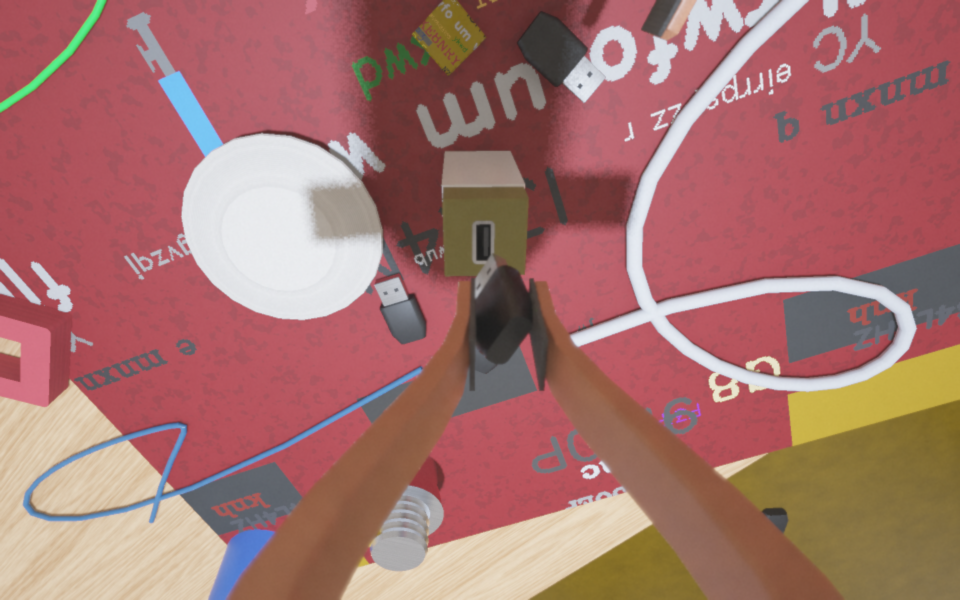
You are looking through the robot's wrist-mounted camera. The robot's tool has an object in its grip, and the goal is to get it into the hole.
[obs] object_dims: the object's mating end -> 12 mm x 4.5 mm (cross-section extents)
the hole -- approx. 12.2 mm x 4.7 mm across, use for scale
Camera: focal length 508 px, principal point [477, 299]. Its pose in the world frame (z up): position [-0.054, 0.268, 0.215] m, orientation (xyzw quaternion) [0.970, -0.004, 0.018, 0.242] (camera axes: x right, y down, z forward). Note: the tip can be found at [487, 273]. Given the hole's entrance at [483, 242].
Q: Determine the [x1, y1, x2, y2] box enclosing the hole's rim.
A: [475, 224, 491, 261]

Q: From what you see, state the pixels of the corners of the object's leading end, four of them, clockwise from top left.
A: [492, 252], [506, 259], [483, 292], [470, 286]

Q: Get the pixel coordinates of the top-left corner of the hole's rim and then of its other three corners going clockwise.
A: [475, 224], [491, 224], [490, 260], [475, 261]

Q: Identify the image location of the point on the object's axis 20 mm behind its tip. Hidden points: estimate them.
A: [499, 309]

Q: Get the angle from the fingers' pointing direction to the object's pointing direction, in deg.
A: 7

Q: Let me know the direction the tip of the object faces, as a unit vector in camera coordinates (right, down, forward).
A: [-0.12, -0.49, 0.86]

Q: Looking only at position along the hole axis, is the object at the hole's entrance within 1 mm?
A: No

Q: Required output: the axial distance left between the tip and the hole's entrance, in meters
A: 0.0189

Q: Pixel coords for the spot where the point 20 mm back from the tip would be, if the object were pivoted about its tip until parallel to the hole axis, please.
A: [492, 307]

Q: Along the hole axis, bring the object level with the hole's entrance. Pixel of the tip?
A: [484, 247]

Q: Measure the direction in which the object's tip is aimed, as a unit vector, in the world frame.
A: [-0.09, 0.03, -1.00]

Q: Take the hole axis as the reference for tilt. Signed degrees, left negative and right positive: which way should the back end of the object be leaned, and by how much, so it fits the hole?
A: -5°

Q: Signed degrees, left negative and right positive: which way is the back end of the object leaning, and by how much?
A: +5°

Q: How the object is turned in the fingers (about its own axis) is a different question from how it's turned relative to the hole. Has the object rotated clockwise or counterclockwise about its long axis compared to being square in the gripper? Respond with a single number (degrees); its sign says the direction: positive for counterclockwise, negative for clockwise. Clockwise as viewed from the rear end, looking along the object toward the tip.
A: -32

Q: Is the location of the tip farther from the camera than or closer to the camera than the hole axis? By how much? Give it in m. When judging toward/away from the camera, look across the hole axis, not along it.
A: 0.0016 m farther

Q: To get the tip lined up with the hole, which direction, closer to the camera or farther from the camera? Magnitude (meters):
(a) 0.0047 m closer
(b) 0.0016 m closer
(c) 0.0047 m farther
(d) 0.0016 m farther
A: b

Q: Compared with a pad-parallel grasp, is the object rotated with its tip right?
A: No

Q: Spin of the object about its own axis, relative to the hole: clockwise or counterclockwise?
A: Clockwise

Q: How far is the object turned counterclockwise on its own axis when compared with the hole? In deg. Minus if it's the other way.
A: -31

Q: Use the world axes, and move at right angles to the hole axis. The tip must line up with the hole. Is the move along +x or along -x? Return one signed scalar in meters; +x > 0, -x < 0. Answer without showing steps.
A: -0.0004

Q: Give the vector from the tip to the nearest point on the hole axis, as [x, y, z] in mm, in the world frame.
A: [-0.4, 1.6, 0.0]

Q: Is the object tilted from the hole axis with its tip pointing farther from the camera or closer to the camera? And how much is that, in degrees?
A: 2° closer

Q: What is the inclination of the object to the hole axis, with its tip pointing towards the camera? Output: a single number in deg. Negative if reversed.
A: 2

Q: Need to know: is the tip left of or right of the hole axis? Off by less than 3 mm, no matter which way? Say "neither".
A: neither

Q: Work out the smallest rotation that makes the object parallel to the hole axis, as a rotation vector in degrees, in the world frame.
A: [-2, -5, 0]
